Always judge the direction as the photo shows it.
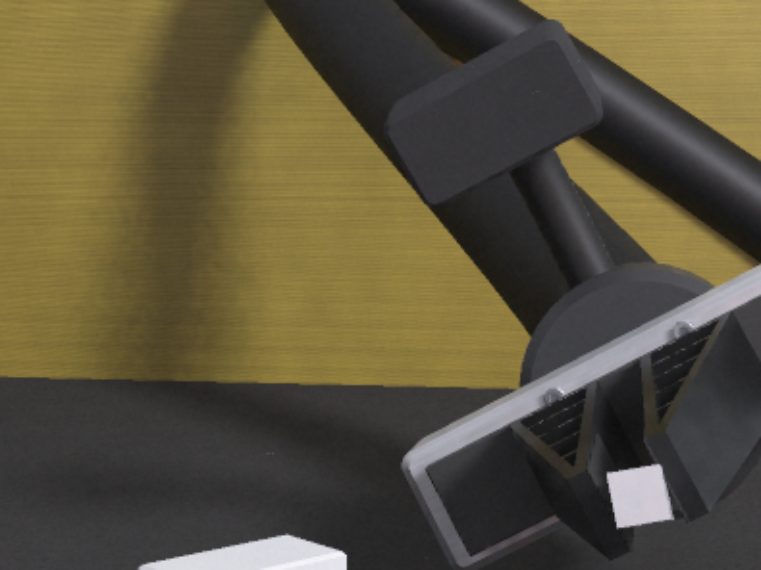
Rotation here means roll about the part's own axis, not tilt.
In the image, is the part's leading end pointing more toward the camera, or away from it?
Toward
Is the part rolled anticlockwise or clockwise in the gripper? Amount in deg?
Clockwise, 16 degrees
